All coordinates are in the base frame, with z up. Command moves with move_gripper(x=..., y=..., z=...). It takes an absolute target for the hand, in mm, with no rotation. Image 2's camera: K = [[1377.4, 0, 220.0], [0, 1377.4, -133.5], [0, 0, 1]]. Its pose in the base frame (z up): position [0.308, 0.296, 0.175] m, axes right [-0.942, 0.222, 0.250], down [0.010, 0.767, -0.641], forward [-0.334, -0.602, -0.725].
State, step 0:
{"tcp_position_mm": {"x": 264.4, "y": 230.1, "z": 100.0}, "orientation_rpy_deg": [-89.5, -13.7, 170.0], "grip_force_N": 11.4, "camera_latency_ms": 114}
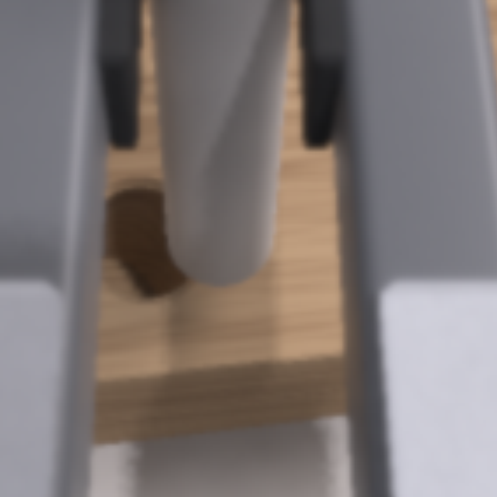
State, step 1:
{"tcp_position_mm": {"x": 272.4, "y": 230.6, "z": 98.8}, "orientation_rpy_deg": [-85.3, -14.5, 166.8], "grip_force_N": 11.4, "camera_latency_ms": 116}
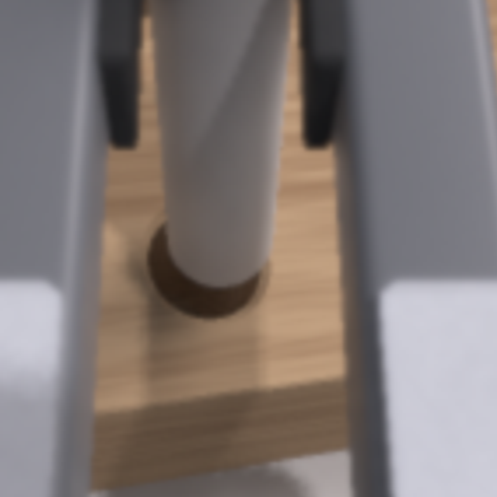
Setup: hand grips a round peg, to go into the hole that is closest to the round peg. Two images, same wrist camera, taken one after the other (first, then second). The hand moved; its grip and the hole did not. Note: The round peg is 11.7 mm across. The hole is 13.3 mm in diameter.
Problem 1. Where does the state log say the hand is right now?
{"x": 272.4, "y": 230.6, "z": 98.8}

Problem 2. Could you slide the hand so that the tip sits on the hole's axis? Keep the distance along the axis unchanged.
move_gripper(x=272.4, y=230.6, z=98.8)

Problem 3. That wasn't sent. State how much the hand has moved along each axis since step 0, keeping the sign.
{"x": 8.0, "y": 0.5, "z": -1.2}
